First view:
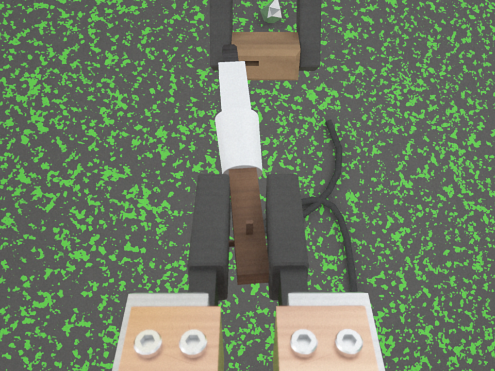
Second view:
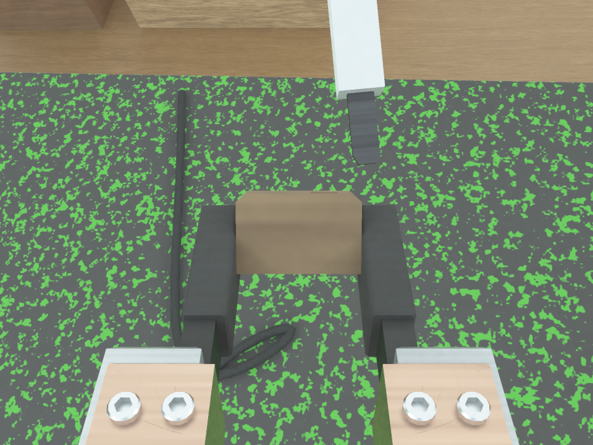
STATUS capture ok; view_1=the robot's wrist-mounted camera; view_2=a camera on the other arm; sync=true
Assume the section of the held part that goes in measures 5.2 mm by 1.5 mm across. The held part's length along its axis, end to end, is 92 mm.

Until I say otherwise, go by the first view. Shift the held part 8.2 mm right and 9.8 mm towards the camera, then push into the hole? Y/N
No. That move goes the wrong way. Tilt the held part's back end 5.7° left and 8.7° towards the camera, pivoting on its tip. Move the held part 8.2 mm right and 9.8 mm away from the camera. Then slide it straight in.

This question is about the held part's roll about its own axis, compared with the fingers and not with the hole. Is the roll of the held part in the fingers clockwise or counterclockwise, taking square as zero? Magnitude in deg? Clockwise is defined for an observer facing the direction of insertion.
0.3° clockwise

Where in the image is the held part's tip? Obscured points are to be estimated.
(229, 45)

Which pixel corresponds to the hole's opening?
(251, 63)

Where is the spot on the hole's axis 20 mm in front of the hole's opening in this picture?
(251, 91)

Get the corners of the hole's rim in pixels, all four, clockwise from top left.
(243, 60), (258, 60), (258, 65), (243, 65)

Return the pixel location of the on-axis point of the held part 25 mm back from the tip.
(234, 92)

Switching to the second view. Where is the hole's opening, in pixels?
(324, 192)

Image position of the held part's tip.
(367, 164)

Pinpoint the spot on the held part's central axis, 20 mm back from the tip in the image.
(357, 61)

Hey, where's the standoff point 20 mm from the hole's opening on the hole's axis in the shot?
(324, 96)

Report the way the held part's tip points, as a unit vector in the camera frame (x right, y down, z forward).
[0.09, 1.00, -0.03]

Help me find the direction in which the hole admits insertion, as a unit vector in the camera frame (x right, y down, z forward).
[0.00, 0.99, 0.13]

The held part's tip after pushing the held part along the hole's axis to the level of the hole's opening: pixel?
(366, 196)

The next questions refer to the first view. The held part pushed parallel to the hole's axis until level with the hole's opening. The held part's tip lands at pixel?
(229, 37)

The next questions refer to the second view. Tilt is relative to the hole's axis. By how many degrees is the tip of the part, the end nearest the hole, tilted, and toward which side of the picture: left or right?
6.0° to the right

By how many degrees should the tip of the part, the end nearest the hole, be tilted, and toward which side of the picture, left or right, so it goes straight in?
6.0° to the left

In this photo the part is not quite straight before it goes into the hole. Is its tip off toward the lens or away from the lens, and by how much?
Toward the lens, 8.5°
